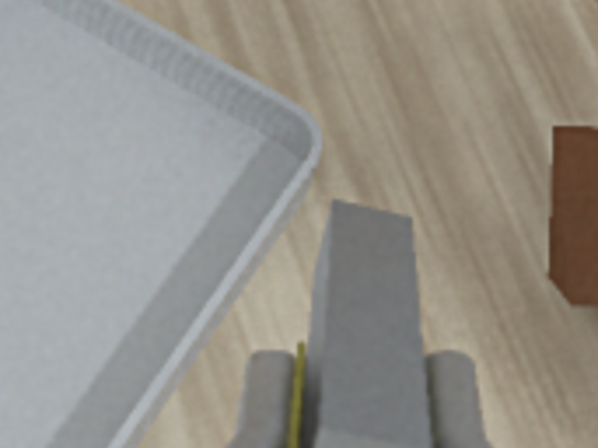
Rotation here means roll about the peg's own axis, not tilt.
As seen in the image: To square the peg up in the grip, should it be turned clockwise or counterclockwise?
Counterclockwise
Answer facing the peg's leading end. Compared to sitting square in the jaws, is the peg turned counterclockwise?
Yes
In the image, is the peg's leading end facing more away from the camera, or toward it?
Away
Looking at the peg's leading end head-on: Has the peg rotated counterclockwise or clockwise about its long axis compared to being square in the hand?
Counterclockwise
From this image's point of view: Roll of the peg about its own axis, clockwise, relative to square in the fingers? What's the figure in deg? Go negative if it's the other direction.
13
